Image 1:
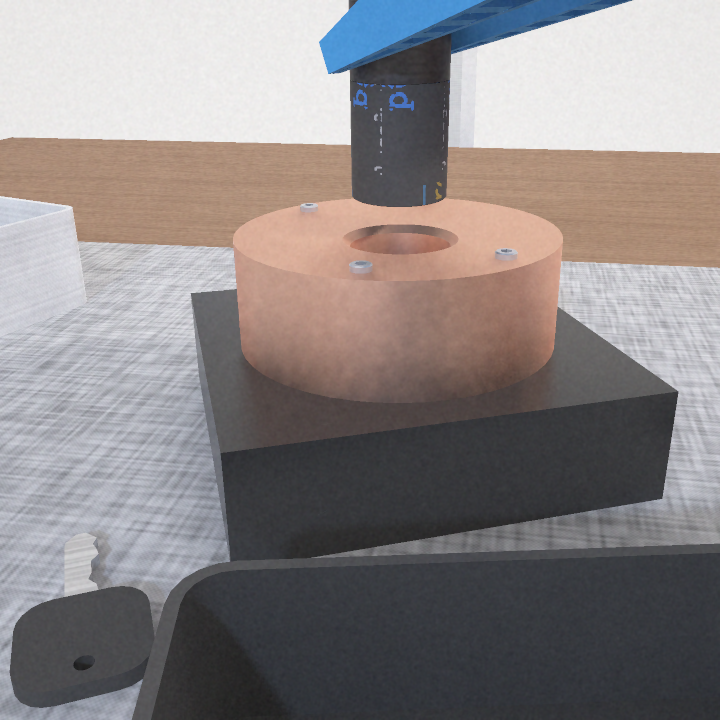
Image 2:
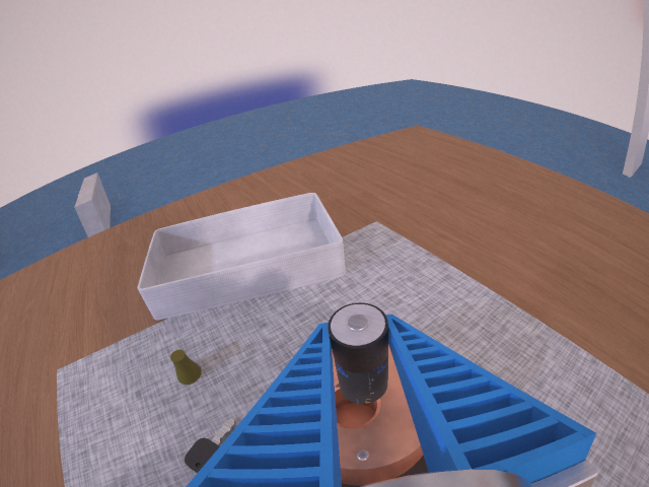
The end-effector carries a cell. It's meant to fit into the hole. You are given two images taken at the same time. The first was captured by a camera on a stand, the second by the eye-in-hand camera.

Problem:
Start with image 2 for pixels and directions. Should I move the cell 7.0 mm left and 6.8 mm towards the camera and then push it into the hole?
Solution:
Yes. It's already straight, so go ahead.
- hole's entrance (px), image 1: x=400, y=238
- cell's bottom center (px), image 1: x=399, y=195
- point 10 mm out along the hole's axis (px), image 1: x=400, y=201
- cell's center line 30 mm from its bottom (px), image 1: x=399, y=81
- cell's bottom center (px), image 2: x=363, y=383
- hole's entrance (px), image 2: x=352, y=403
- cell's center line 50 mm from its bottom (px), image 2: x=357, y=323
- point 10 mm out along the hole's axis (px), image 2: x=351, y=394
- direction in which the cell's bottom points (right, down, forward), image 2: [0.12, 0.80, 0.58]
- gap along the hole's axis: 9.4 mm
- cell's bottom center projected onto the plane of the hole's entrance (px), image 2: x=364, y=392
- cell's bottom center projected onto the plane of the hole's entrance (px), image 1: x=399, y=229
